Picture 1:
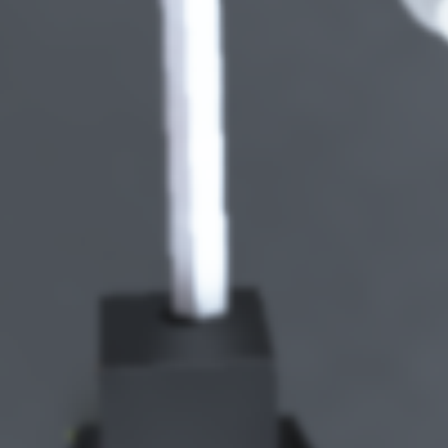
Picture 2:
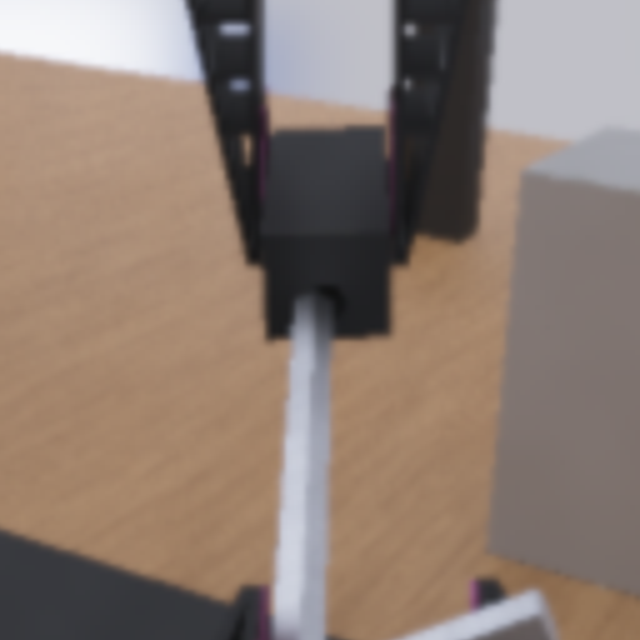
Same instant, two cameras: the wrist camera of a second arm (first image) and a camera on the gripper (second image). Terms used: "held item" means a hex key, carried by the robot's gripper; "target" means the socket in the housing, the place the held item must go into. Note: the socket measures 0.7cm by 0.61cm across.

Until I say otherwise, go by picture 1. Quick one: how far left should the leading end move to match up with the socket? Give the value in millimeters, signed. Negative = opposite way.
2.1

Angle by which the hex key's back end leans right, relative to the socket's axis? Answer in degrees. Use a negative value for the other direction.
0

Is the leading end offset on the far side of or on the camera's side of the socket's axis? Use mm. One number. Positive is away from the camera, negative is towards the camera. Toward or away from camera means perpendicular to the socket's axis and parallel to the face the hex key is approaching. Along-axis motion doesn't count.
0.8

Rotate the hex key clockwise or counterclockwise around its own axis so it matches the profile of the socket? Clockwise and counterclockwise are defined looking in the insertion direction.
Clockwise
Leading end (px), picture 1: (200, 307)
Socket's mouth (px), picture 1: (183, 314)
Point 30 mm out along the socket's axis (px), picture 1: (174, 83)
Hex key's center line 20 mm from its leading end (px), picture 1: (195, 154)
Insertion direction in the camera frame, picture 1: [0.03, 0.97, 0.25]
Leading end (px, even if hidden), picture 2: (313, 308)
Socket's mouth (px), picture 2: (326, 302)
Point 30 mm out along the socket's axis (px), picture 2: (324, 405)
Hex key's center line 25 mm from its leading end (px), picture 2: (309, 398)
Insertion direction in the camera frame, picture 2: [-0.03, -0.35, 0.93]
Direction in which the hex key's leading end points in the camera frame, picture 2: [-0.02, -0.39, 0.92]
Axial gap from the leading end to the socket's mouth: 0.5 mm
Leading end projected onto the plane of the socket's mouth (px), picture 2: (313, 307)
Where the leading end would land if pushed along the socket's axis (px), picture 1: (200, 310)

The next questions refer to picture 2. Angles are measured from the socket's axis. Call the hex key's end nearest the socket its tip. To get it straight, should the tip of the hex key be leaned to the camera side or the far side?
Lean it 2° to the far side.

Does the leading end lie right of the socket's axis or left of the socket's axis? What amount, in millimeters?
2.1 mm left
